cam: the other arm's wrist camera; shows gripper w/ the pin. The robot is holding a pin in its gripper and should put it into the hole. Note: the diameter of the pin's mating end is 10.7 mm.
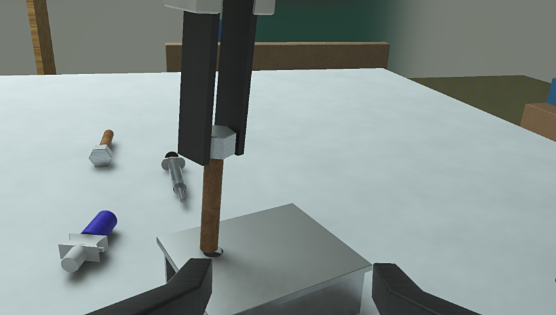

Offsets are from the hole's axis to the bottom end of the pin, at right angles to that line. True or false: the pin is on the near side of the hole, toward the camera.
False

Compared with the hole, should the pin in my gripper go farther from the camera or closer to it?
It should go closer to the camera.

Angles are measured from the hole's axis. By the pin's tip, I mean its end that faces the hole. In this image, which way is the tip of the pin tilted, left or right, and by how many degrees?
Left, 4 degrees

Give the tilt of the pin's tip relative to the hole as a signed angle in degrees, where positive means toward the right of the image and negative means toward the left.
-4°

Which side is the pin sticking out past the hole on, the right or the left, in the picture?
left

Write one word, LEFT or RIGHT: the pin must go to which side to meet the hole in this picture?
RIGHT
